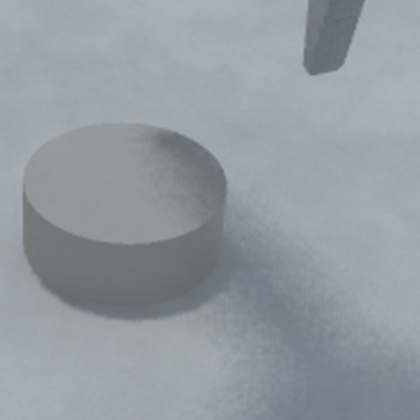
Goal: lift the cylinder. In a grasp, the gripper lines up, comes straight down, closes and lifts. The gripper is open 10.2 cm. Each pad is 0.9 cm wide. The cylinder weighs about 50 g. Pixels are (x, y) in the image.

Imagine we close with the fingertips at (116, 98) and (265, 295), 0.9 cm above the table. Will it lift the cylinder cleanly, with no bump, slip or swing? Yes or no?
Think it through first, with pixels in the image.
Way in: clear.
The fingers overlap it by 1.3 cm from their tips.
They meet a corner or a slope.
That's too steep for friction to hold.
Answer: No
